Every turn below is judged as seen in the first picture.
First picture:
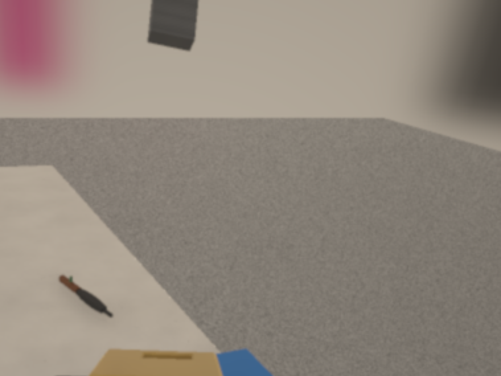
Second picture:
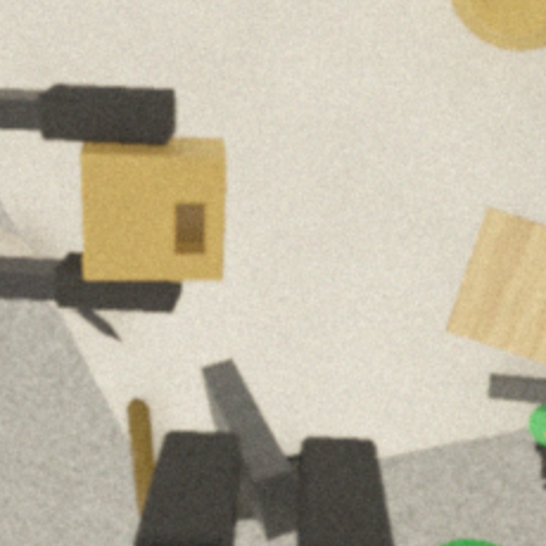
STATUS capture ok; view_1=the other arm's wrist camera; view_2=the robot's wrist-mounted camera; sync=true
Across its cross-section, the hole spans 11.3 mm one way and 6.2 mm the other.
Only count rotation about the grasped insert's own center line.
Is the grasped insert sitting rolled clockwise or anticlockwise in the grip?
Clockwise
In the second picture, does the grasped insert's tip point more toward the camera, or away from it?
Away
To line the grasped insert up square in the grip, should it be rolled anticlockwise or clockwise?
Anticlockwise
